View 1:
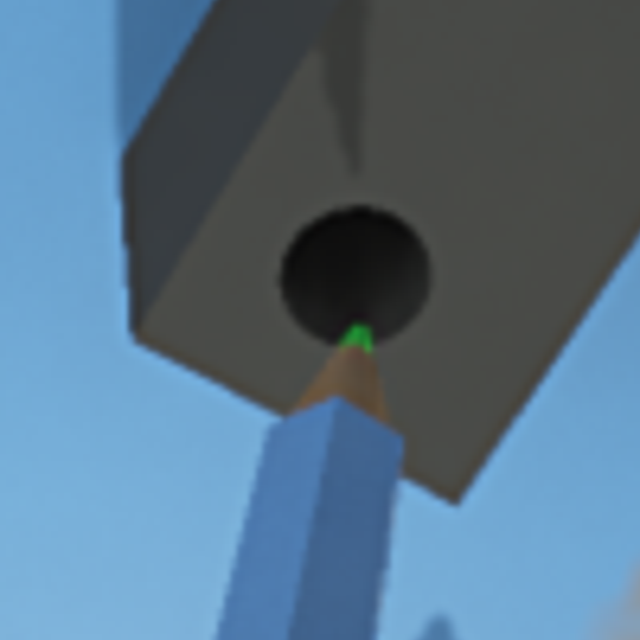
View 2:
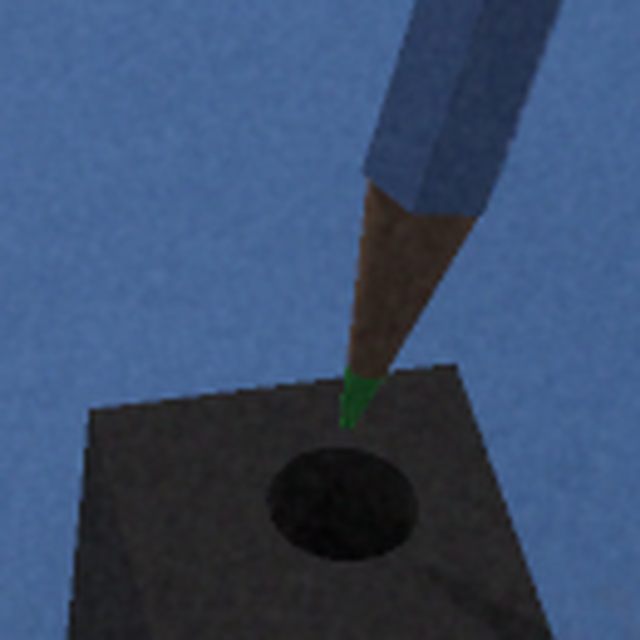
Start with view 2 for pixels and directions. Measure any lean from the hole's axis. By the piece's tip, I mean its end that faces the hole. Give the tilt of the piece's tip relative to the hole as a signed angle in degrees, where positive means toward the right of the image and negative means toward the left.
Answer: -6.3°

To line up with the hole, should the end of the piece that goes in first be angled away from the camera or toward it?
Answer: away

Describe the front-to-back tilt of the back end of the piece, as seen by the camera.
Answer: Leaning away from the camera

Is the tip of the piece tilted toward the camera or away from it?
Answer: toward

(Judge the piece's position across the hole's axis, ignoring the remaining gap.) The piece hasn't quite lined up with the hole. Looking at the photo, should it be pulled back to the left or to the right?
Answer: It should be pulled back to the right.

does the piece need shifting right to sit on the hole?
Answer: yes

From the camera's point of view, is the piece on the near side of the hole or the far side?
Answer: The far side.

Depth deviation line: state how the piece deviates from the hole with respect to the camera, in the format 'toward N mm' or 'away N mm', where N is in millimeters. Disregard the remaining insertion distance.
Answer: away 1.2 mm
